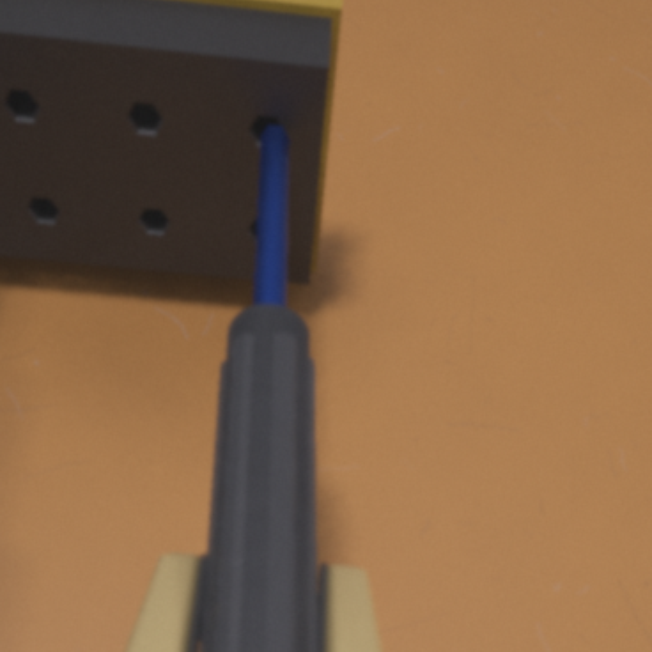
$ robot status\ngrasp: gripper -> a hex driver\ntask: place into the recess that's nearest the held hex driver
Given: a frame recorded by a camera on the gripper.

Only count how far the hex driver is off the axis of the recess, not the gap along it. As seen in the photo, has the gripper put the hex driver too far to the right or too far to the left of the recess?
It has put it too far to the right.
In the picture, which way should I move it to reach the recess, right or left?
left
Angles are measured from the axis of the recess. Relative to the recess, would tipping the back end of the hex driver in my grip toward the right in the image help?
No
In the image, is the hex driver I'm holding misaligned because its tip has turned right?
No
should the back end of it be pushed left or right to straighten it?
left
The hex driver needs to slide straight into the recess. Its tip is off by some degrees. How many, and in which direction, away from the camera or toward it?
2 degrees, away from the camera.
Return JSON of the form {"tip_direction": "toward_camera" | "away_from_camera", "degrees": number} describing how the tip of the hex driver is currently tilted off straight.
{"tip_direction": "away_from_camera", "degrees": 2}
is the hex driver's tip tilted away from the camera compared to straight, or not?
yes
